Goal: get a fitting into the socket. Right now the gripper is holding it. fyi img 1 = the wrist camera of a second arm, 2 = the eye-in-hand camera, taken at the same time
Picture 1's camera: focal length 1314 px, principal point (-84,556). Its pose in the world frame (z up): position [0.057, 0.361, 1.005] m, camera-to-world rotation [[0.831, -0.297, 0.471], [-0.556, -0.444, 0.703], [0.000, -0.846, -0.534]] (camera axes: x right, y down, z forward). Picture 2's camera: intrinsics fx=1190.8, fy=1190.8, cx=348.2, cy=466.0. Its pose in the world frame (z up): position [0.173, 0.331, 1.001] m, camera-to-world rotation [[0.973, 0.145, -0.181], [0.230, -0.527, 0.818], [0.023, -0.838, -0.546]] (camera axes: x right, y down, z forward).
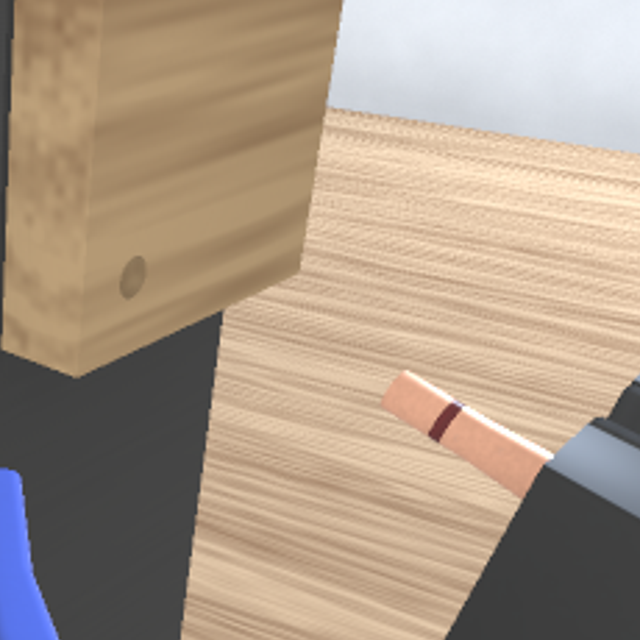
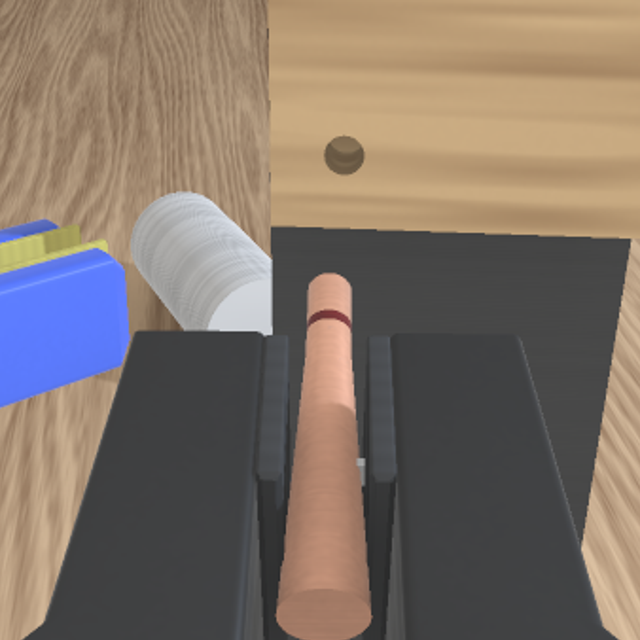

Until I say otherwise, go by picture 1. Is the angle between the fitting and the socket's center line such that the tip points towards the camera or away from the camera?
towards
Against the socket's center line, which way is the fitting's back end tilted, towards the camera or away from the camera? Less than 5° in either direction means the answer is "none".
away
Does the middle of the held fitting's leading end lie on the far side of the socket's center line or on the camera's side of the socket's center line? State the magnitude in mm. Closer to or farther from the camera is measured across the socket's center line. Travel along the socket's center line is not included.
far side, 0.9 mm
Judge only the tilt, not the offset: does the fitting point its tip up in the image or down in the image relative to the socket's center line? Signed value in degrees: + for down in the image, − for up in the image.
-13
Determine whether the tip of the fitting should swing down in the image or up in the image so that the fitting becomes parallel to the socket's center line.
down
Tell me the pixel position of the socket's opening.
(133,277)
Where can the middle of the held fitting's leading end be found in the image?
(393,388)
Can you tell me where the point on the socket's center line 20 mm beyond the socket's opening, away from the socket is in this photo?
(312,332)
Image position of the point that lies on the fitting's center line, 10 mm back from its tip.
(494,450)
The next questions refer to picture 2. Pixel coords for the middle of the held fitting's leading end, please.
(329,289)
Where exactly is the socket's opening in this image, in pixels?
(344,155)
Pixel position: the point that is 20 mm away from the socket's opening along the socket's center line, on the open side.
(336,225)
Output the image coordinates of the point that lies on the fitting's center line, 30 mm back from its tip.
(324,561)
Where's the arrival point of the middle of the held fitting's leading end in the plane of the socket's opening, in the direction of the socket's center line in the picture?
(342,179)
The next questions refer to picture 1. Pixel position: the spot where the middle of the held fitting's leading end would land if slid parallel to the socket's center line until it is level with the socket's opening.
(130,302)
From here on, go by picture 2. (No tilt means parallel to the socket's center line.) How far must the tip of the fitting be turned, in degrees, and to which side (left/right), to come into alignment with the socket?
4 degrees, right
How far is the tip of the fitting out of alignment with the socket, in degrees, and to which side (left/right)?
4 degrees, left
